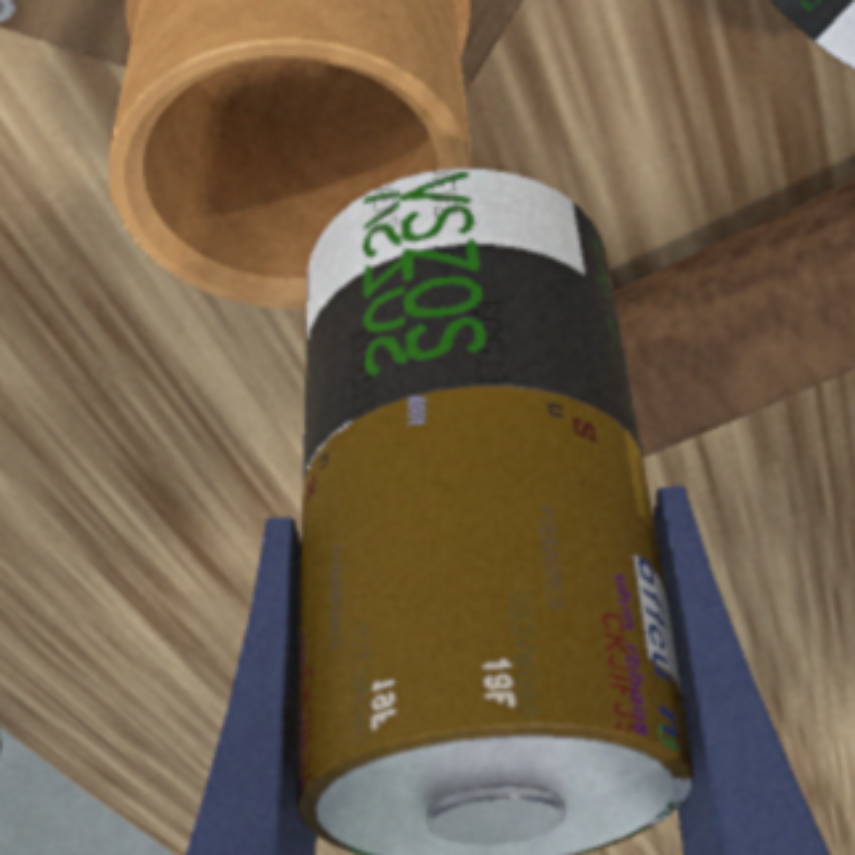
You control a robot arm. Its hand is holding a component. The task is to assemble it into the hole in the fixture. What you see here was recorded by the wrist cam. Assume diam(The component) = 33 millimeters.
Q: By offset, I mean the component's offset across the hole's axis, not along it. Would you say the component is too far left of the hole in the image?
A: No
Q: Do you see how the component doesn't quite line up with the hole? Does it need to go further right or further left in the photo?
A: It needs to go further left.
